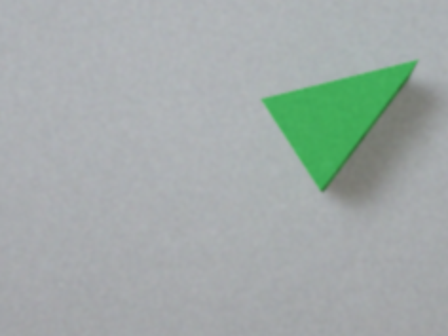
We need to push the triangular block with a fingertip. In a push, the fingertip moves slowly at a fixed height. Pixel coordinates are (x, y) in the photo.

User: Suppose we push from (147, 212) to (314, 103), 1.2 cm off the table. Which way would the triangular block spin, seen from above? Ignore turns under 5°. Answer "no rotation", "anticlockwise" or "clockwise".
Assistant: clockwise
